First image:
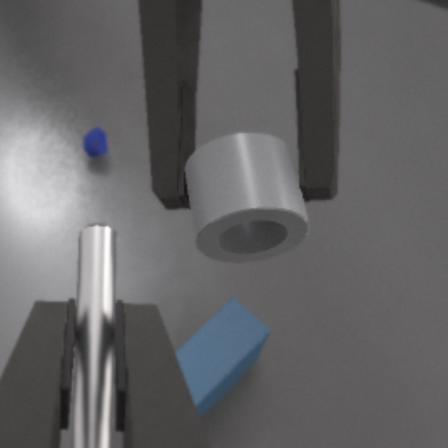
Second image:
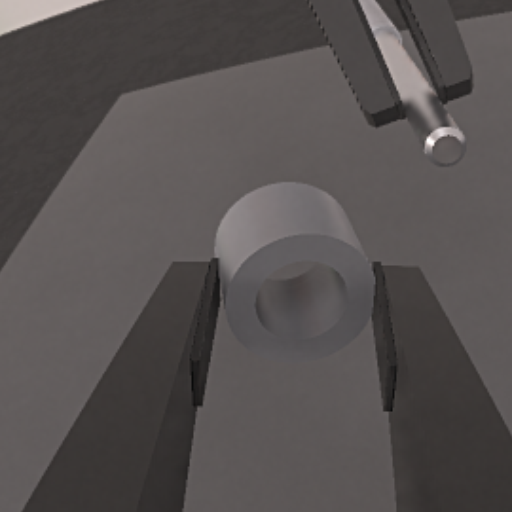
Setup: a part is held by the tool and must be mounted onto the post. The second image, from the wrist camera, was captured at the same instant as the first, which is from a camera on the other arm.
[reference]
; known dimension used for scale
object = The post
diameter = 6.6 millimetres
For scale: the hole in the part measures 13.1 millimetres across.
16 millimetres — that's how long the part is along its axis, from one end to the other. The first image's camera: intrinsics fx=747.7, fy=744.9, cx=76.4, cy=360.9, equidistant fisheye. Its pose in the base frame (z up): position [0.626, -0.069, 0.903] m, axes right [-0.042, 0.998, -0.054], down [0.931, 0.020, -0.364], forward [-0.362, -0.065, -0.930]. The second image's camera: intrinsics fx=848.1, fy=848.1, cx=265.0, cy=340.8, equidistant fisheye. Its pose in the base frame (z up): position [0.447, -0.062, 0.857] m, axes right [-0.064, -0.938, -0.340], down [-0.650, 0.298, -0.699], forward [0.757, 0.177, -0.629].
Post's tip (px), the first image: (98, 228)
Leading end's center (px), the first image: (252, 237)
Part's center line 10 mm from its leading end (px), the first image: (244, 192)
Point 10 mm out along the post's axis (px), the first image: (99, 178)
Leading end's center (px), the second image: (283, 243)
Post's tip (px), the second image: (447, 149)
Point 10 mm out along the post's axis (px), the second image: (462, 174)
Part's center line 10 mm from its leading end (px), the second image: (294, 277)
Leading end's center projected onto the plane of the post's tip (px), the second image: (283, 239)
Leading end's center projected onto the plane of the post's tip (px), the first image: (253, 245)
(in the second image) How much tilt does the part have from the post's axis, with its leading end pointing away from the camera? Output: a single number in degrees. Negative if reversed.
-5
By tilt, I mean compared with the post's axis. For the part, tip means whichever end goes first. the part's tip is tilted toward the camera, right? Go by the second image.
yes
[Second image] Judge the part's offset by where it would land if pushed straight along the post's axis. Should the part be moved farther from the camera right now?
No
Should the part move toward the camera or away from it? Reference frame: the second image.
toward
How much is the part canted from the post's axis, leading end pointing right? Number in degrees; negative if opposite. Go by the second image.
-6
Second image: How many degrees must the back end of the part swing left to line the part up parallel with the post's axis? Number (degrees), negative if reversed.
6
